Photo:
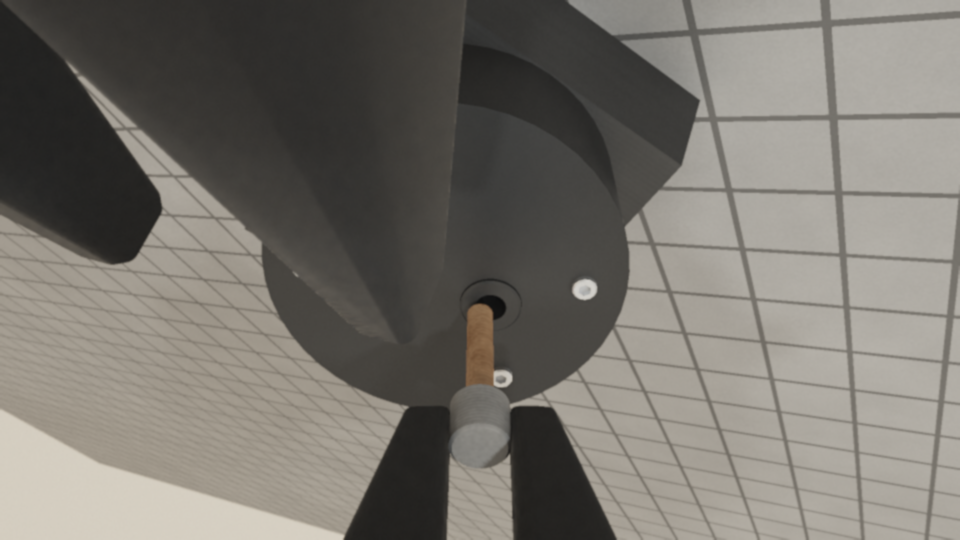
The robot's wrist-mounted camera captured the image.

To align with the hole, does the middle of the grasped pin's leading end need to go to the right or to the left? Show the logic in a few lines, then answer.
Tip at (480, 314), hole at (490, 307)
Gap along the axis ≈ 1.9 mm
Pushed straight in, it lands at (480, 307)
Its miss has a component of 10.2 px to the left
Scale that way ≈ 5.62 px/mm
Offset = 10.2 / 5.62 = 1.8 mm
Answer: Right
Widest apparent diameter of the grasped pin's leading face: 25 px
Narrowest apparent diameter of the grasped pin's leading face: 20 px
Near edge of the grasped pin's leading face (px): (480, 304)
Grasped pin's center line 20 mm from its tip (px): (480, 390)
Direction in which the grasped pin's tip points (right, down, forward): [0.00, -0.55, 0.84]
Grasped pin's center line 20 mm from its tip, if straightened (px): (475, 390)
